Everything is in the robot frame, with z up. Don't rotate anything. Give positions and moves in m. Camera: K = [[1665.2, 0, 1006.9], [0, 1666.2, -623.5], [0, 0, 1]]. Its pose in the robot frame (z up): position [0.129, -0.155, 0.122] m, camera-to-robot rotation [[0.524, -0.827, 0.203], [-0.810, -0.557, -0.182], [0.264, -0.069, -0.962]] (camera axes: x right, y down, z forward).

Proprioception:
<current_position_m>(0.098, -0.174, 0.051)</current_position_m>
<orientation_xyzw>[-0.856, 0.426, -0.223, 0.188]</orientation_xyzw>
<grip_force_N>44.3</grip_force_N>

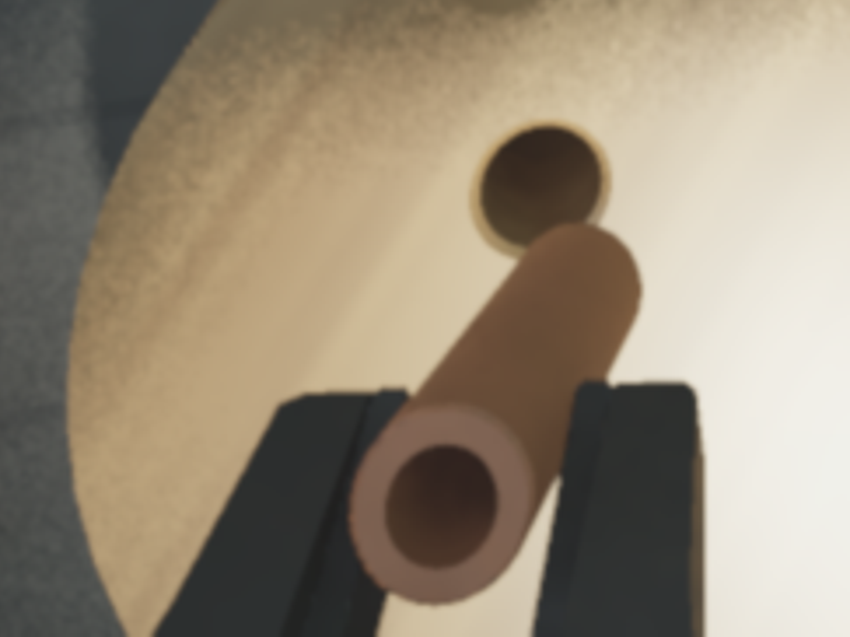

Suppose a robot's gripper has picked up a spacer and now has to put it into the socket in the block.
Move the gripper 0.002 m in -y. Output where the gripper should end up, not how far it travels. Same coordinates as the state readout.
(0.098, -0.176, 0.051)
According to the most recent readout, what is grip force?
44.3 N
